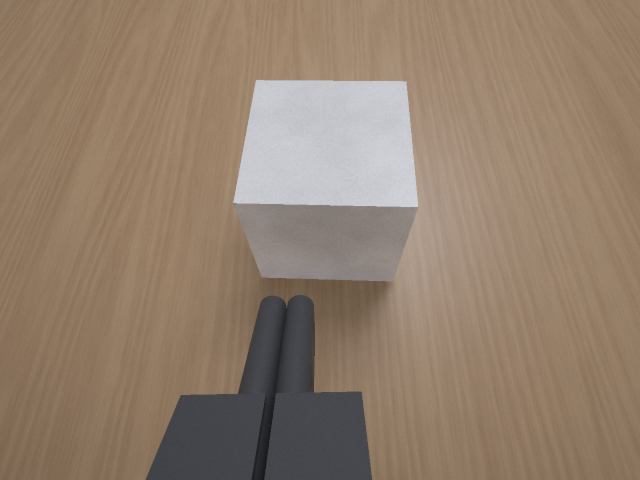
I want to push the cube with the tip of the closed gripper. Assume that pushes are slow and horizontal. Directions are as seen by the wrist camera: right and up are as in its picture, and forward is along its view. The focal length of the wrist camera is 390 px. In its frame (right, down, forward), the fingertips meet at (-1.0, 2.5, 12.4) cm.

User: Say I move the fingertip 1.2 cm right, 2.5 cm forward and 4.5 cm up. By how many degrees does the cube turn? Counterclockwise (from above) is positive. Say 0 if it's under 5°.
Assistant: 0

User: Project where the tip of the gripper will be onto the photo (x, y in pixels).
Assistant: (324, 187)

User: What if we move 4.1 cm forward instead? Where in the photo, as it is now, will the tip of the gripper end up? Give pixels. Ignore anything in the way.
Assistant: (297, 298)

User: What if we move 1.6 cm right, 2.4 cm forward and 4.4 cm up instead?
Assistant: (336, 189)

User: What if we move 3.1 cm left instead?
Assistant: (189, 318)

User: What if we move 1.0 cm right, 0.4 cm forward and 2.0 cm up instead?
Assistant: (319, 254)

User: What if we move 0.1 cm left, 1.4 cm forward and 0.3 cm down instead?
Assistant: (287, 318)

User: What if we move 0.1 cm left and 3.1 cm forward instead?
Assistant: (291, 302)

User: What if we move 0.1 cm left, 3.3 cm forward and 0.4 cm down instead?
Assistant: (291, 309)
